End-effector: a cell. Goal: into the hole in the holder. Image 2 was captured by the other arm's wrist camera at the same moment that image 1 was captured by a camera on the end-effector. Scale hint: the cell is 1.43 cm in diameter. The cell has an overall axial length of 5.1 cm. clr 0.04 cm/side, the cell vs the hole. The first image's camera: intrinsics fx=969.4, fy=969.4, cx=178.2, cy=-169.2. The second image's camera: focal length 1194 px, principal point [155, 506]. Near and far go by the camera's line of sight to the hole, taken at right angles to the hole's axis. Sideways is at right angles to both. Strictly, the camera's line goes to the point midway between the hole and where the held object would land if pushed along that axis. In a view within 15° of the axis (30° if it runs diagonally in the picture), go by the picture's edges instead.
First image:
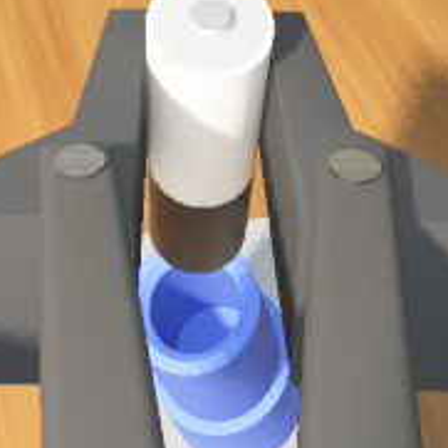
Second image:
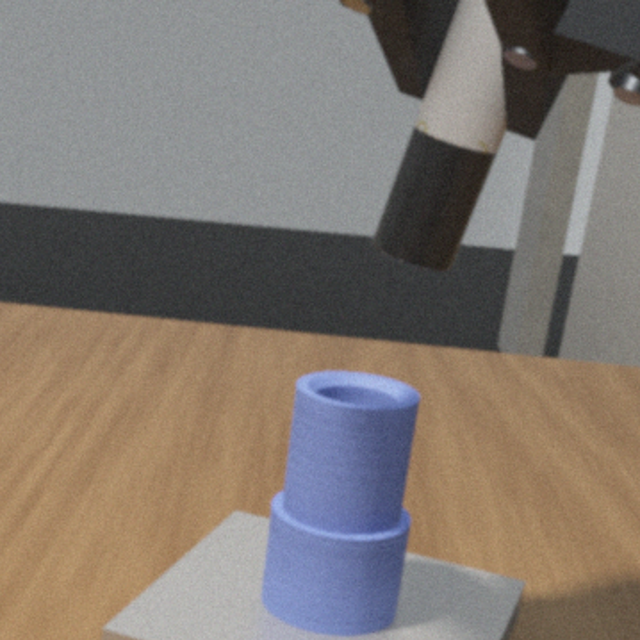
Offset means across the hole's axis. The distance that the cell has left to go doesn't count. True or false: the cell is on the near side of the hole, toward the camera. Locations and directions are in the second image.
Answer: True
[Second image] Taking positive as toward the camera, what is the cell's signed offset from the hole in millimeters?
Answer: +0.9 mm
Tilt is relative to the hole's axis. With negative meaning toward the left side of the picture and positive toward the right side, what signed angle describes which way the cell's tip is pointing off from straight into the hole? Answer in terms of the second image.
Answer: -12°
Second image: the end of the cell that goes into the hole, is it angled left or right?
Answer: left
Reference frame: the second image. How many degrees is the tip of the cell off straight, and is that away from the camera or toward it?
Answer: 3°, away from the camera
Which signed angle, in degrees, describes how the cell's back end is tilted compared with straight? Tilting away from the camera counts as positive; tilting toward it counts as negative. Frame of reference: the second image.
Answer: -3°
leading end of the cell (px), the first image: [197, 225]
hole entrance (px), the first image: [192, 300]
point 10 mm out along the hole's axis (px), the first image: [179, 276]
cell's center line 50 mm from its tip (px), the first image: [210, 21]
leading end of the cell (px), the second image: [411, 255]
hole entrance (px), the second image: [358, 389]
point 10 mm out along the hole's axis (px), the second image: [365, 336]
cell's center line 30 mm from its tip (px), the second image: [478, 80]
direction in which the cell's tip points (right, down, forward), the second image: [-0.26, 0.85, 0.46]
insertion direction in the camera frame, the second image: [-0.07, 0.92, 0.39]
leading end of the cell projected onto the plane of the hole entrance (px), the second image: [390, 395]
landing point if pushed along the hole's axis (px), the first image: [226, 293]
